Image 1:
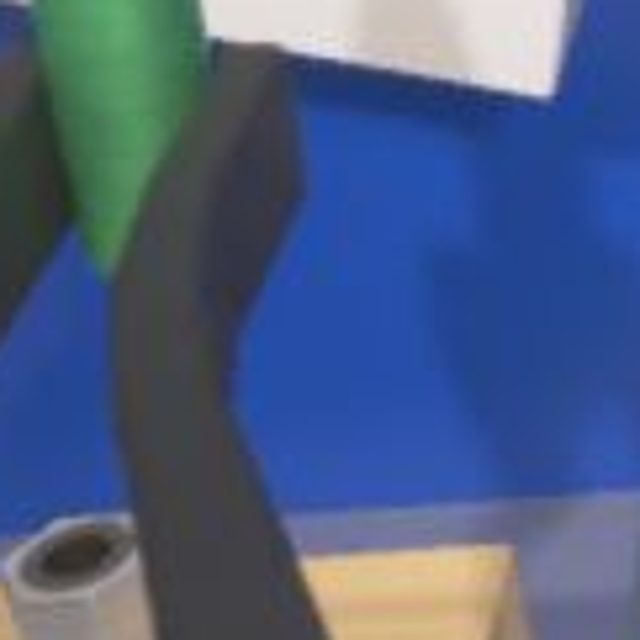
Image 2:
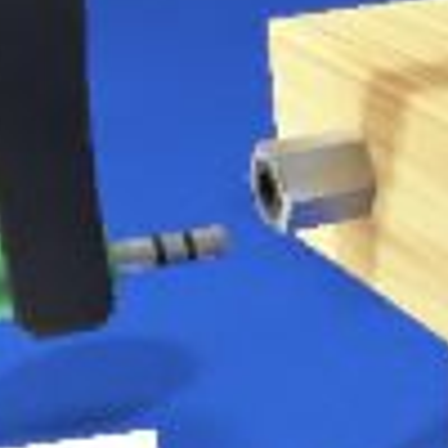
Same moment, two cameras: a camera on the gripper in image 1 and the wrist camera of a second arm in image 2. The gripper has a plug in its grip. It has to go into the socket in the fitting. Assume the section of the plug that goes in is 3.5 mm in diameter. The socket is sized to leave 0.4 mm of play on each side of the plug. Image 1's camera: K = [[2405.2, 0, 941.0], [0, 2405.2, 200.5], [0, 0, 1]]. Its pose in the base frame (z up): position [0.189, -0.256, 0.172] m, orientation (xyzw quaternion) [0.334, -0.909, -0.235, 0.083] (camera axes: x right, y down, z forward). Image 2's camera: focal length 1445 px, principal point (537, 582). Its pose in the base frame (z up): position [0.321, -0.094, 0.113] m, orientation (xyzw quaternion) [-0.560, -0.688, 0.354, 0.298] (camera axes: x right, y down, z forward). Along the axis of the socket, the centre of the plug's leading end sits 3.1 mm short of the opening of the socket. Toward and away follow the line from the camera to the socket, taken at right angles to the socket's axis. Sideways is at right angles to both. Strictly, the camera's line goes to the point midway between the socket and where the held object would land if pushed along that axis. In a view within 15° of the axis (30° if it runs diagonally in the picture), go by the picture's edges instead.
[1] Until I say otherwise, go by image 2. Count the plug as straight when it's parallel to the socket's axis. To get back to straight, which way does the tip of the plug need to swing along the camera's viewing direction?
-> Away from the camera
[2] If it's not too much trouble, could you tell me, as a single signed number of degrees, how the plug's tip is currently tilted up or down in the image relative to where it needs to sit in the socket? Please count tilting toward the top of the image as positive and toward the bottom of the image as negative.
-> -3°
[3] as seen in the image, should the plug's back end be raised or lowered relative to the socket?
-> it should be lowered.
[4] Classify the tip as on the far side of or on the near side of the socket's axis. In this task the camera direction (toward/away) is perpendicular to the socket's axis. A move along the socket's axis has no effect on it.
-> far side
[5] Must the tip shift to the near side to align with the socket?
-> yes
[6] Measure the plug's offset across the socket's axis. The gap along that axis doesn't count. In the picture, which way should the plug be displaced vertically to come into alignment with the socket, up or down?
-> Up
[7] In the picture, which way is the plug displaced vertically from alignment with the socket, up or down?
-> Down
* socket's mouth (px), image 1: (77, 556)
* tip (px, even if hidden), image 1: (198, 436)
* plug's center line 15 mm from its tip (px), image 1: (160, 229)
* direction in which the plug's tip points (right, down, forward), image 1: [0.00, 0.87, 0.50]
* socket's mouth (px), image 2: (267, 189)
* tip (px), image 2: (226, 240)
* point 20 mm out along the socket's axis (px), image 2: (94, 224)
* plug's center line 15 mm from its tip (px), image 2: (97, 261)
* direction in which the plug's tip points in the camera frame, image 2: [0.88, -0.25, 0.41]
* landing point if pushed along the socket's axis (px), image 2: (250, 235)
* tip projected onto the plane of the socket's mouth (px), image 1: (210, 477)
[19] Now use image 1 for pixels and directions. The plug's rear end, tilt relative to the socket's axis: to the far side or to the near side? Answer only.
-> near side
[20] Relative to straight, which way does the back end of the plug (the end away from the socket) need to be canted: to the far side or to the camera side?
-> Far side
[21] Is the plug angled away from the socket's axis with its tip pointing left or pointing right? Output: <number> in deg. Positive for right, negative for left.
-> -4
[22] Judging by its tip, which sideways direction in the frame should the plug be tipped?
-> Right
